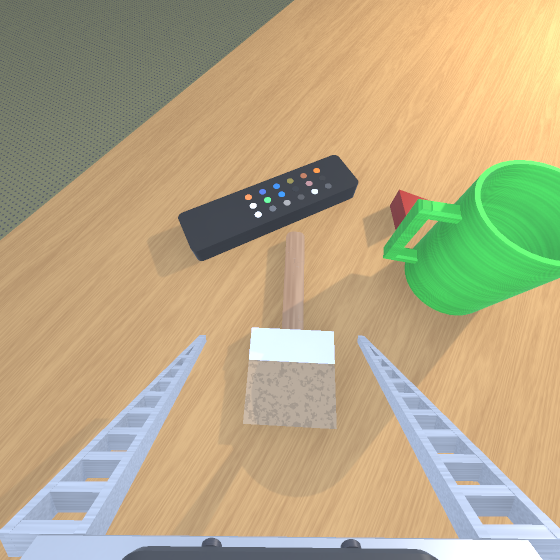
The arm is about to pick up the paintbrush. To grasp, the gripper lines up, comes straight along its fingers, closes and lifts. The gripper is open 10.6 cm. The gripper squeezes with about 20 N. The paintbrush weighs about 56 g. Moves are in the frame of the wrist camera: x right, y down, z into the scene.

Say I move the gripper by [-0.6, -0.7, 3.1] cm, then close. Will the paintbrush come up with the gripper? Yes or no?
No
